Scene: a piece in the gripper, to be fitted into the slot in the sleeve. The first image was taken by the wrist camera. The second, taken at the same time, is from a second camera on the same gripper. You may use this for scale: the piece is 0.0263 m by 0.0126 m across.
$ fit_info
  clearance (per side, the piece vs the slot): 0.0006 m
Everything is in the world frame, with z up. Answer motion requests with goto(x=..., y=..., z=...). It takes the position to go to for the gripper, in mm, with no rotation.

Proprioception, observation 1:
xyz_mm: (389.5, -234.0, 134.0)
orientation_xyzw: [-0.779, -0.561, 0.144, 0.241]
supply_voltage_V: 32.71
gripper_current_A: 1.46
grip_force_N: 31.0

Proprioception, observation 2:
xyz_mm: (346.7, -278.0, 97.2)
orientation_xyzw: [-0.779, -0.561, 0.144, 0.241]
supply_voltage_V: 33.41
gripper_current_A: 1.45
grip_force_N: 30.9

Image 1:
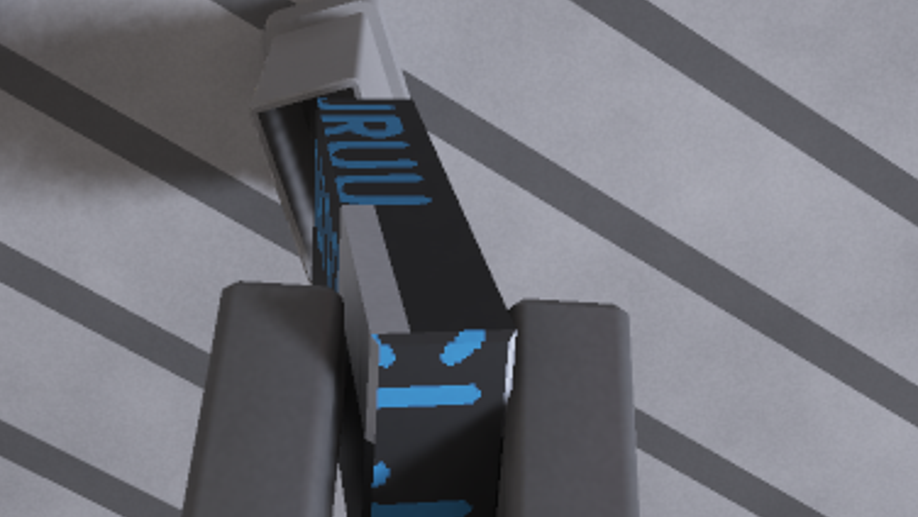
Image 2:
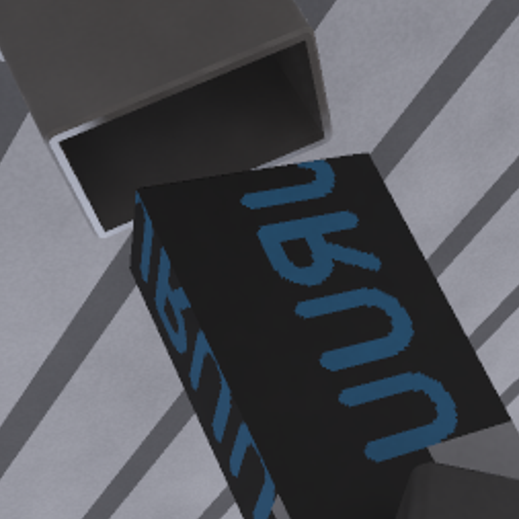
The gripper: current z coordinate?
97.2 mm
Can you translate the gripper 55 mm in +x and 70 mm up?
goto(x=401.7, y=-278.0, z=167.2)
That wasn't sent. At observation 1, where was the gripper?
(389.5, -234.0, 134.0)
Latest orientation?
[-0.779, -0.561, 0.144, 0.241]
